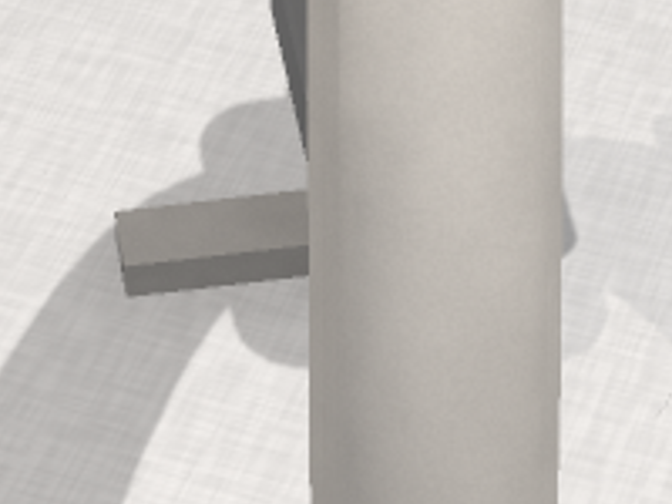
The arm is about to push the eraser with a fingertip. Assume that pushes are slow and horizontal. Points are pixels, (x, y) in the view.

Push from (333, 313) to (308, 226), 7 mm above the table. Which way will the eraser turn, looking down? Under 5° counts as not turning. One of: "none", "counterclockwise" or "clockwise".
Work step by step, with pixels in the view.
In the view, it goes mostly up.
The center of mass is at (219, 242).
The push's line passes right of the center of mass.
Pushing up, right of the center of mass, turns it counterclockwise.
Answer: counterclockwise
